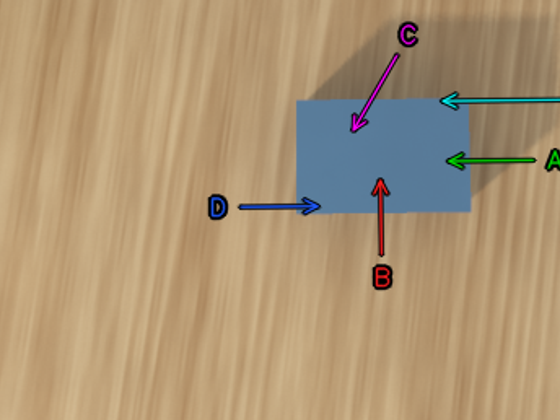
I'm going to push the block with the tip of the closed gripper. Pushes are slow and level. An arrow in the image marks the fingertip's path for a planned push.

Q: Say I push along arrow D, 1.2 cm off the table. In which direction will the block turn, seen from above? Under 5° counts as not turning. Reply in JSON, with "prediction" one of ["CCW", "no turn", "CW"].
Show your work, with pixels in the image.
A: The push goes from [240, 207] to [317, 206].
In the image, it goes mostly right.
The center of mass is at [381, 156].
The push's line passes below the center of mass.
Pushing right, below the center of mass, turns it counterclockwise.
Answer: {"prediction": "CCW"}
